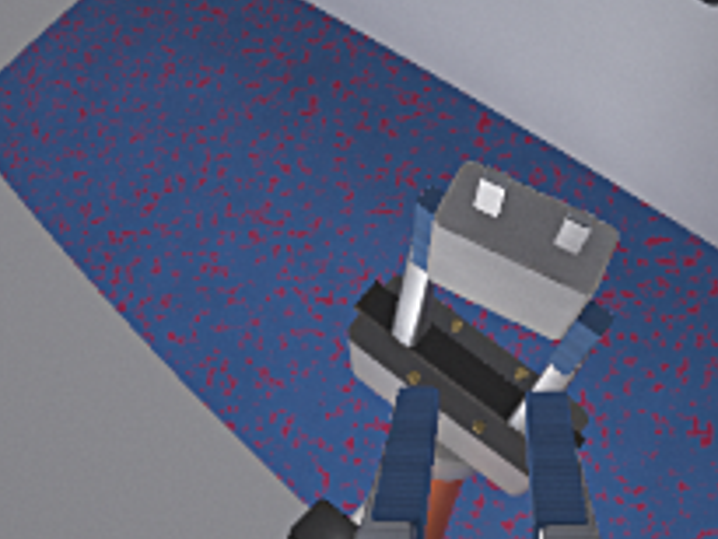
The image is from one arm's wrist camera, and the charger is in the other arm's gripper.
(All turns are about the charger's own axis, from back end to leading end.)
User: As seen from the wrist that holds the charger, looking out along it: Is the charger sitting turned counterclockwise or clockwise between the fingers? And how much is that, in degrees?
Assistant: clockwise, 12 degrees
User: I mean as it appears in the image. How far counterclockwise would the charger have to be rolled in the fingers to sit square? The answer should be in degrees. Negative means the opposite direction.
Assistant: -12
